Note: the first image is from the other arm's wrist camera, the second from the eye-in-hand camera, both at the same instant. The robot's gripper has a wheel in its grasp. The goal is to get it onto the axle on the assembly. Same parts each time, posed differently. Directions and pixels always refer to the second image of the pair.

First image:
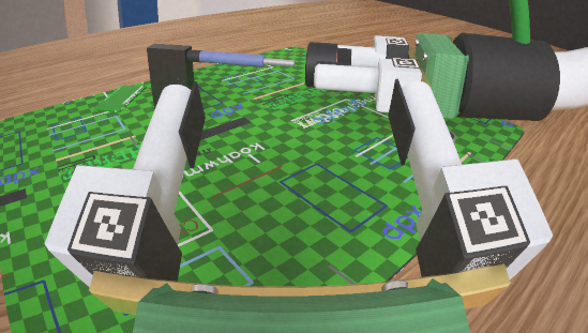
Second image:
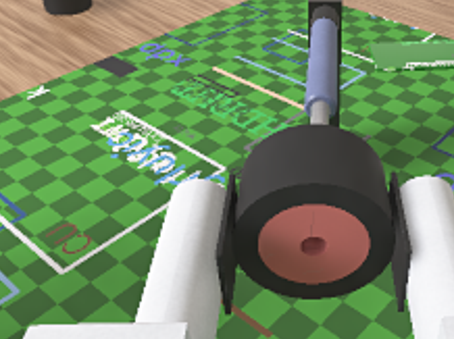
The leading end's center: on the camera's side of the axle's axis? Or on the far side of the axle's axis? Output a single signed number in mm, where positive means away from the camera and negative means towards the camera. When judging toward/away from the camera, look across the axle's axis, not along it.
-1
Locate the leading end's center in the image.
[313, 181]

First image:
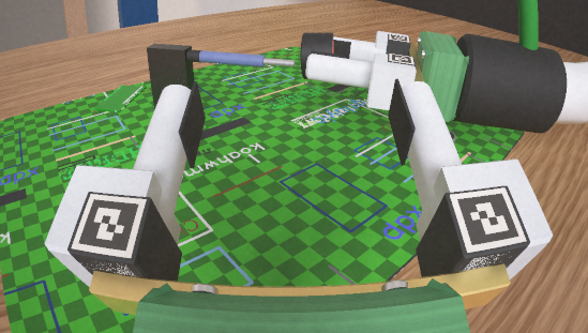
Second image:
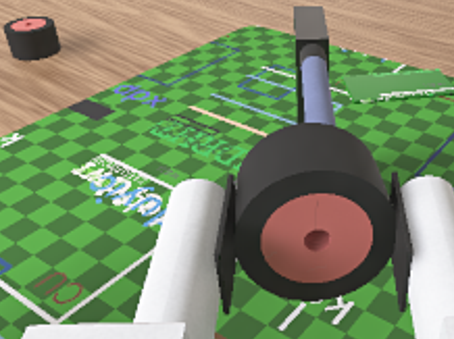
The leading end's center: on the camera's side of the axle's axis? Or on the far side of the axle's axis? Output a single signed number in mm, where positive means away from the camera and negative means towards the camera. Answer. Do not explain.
-9
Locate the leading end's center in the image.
[308, 185]

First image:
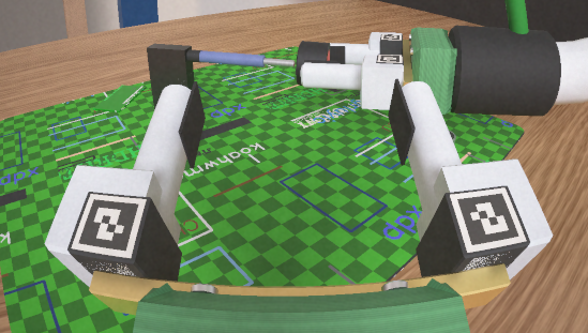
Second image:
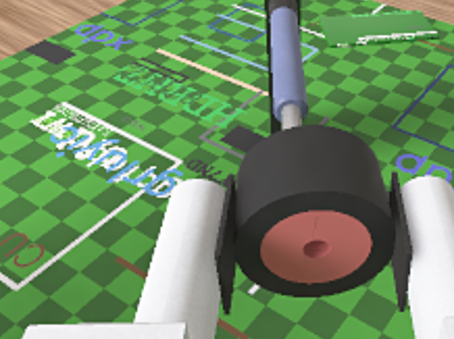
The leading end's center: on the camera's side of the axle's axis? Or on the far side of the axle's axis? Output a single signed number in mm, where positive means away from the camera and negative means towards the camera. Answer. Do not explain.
0
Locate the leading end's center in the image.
[309, 179]

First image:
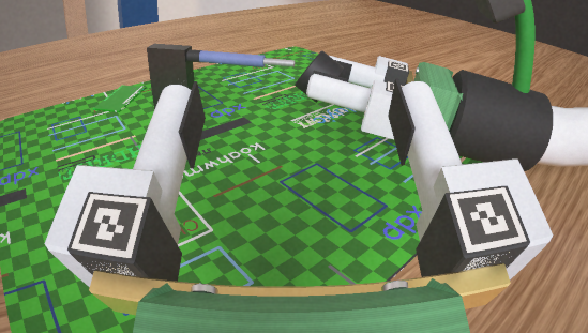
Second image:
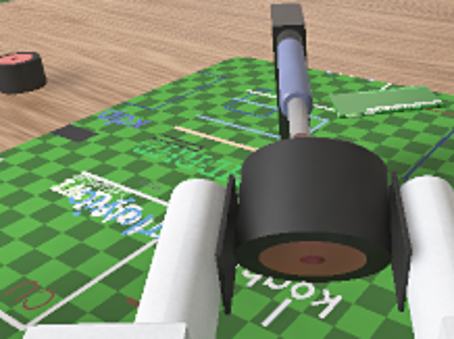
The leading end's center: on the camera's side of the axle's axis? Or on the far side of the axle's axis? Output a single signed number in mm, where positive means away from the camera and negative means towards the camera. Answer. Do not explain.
3
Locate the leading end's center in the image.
[315, 172]

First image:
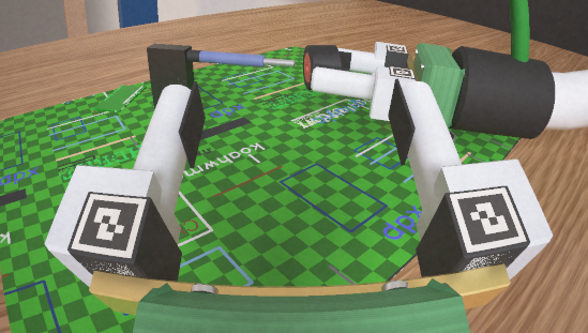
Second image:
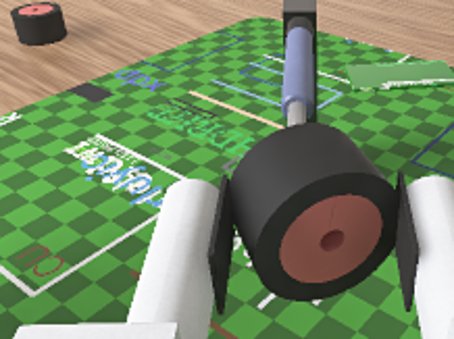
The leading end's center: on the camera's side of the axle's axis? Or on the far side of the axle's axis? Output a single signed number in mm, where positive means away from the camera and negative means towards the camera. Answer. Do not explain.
2
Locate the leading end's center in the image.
[296, 184]
